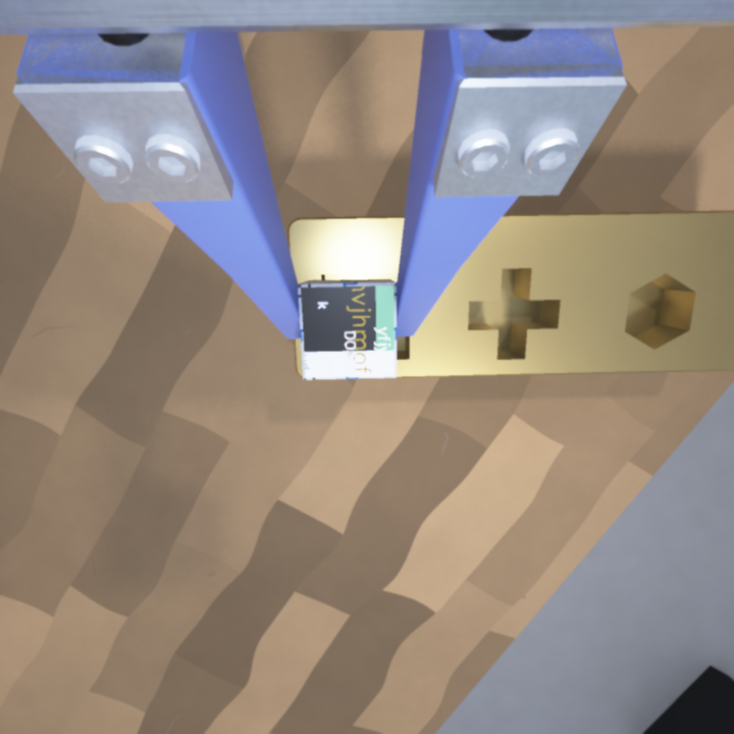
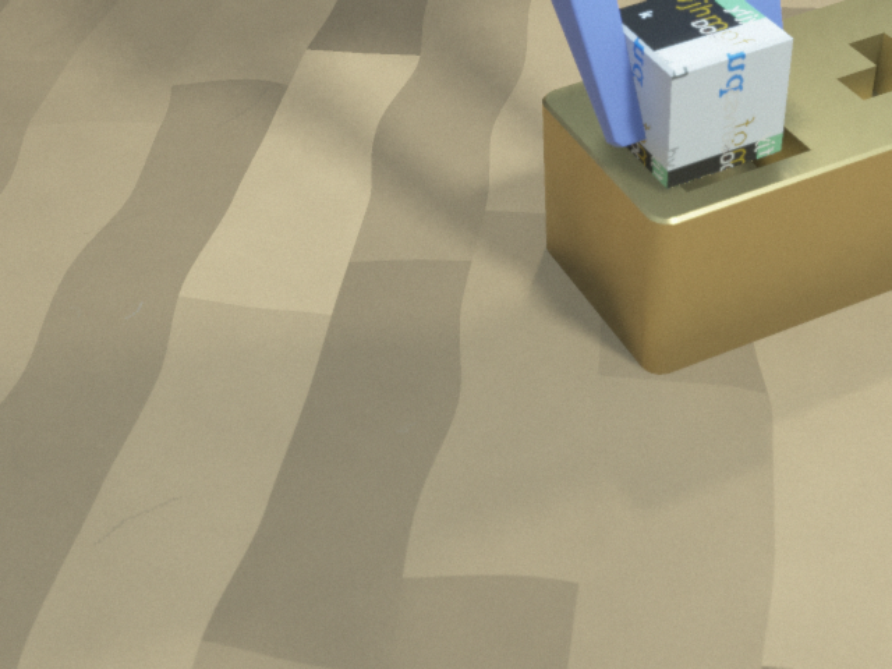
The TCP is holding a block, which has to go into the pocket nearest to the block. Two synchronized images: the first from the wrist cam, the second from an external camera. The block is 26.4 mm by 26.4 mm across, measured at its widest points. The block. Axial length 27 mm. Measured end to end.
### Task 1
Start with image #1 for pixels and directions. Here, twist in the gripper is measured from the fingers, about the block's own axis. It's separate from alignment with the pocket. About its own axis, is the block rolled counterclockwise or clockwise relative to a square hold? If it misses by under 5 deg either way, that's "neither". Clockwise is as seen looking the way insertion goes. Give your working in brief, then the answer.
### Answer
Across its leading end, its midline runs from (313, 320) to (387, 318)
Square in the fingers, that would run from (313, 320) to (387, 318)
So it's rolled about 0°
Answer: neither

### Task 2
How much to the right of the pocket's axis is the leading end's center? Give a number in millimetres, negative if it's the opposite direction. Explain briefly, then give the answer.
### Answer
Leading end at (350, 319), pocket at (366, 318)
Gap along the axis ≈ 0.7 mm
Pushed straight in, it lands at (350, 319)
Its miss has a component of 15.9 px left
Scale that way ≈ 2.97 px/mm
Offset = 15.9 / 2.97 = 5.4 mm
Answer: -5.4

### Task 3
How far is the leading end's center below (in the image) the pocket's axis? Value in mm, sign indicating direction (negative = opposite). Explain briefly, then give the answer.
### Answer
Leading end at (350, 319), pocket at (366, 318)
Gap along the axis ≈ 0.7 mm
Pushed straight in, it lands at (350, 319)
Its miss has a component of 1.1 px toward the bottom of the picture
Scale that way ≈ 2.97 px/mm
Offset = 1.1 / 2.97 = 0.4 mm
Answer: 0.4
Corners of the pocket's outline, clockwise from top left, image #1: (321, 274), (410, 272), (409, 359), (324, 361)
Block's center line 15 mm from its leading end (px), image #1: (349, 326)
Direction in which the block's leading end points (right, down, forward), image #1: [-0.02, -0.24, 0.97]
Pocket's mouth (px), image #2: (711, 134)
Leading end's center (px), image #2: (689, 139)
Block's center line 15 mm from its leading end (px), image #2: (693, 77)
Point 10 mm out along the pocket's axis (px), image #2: (714, 93)
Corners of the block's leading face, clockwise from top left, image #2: (608, 127), (709, 94), (774, 153), (668, 188)
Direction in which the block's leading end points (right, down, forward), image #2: [0.07, 0.73, 0.68]
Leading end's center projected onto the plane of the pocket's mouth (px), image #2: (689, 142)

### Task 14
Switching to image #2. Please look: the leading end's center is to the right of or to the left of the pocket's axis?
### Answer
Left

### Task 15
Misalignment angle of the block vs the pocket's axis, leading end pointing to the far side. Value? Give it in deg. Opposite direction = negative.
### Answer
0
